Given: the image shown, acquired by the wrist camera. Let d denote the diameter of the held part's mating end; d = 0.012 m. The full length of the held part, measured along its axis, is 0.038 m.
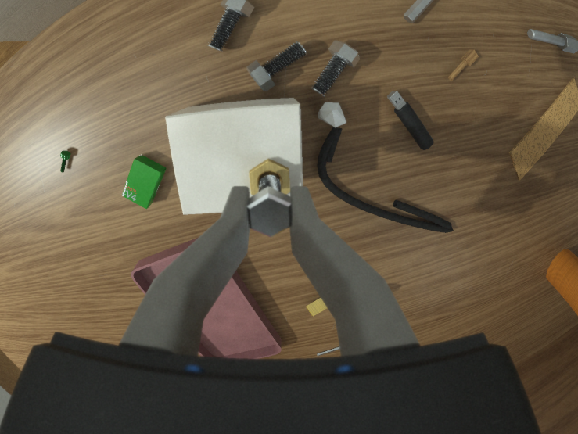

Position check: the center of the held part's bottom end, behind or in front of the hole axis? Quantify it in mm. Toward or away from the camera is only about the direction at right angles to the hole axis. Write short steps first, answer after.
Tip at (269, 184), hole at (269, 182)
Gap along the axis ≈ 5.2 mm
Pushed straight in, it lands at (269, 181)
Its miss has a component of 1.6 px toward the viewer
Scale that way ≈ 1.65 px/mm
Offset = 1.6 / 1.65 = 1.0 mm
=> 1.0 mm in front
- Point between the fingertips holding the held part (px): (269, 205)
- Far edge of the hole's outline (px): (269, 193)
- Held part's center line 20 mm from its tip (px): (269, 199)
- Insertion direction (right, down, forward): [0.00, -0.45, 0.89]
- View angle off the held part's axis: 21 deg
